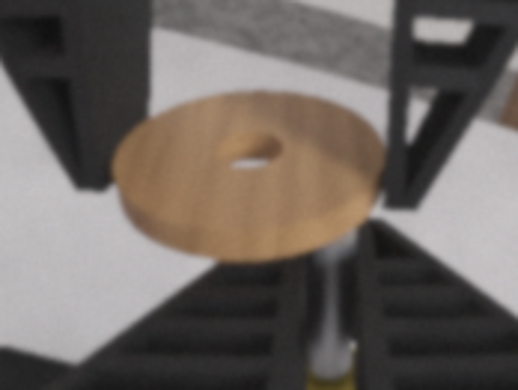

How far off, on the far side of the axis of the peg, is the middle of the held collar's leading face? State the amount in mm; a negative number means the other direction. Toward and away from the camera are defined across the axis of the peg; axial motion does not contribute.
0.9

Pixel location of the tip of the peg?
(330, 231)

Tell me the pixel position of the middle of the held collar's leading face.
(250, 177)

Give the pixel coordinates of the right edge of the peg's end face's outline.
(356, 231)

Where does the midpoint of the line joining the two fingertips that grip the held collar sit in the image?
(251, 177)

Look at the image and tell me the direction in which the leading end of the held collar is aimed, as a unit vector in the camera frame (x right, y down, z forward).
[-0.01, 0.80, 0.60]

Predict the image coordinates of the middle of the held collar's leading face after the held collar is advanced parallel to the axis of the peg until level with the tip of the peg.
(254, 230)
